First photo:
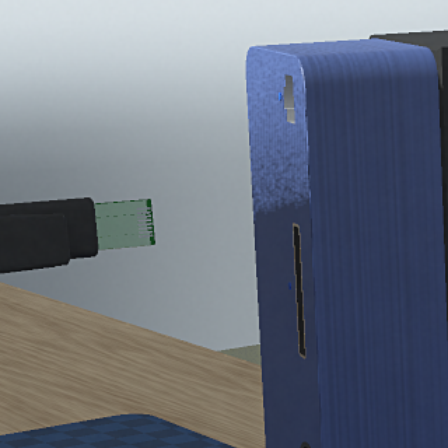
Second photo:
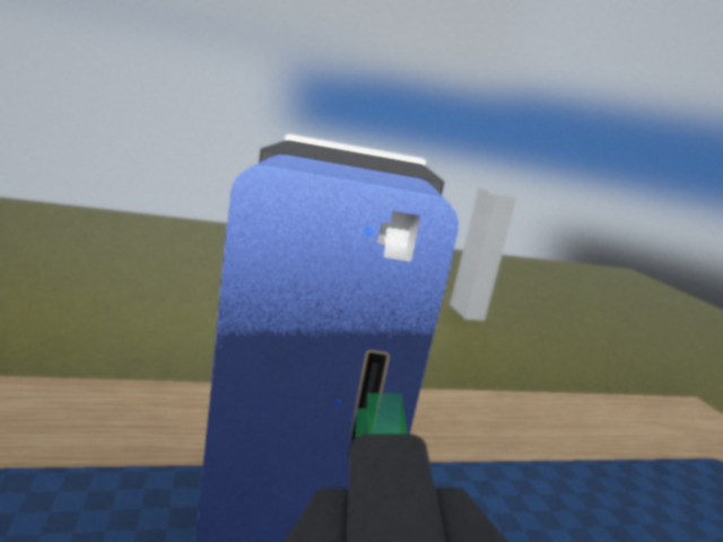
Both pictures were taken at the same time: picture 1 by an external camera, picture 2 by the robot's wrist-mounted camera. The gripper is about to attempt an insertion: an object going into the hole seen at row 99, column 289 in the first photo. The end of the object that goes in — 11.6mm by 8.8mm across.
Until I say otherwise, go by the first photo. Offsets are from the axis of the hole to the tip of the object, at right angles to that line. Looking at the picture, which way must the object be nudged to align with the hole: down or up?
Up

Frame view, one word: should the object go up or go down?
up

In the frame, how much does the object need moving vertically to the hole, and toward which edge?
28.5 mm, toward the top edge

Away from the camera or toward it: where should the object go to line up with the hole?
Toward it

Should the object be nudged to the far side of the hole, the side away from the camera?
No

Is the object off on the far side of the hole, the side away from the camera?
Yes
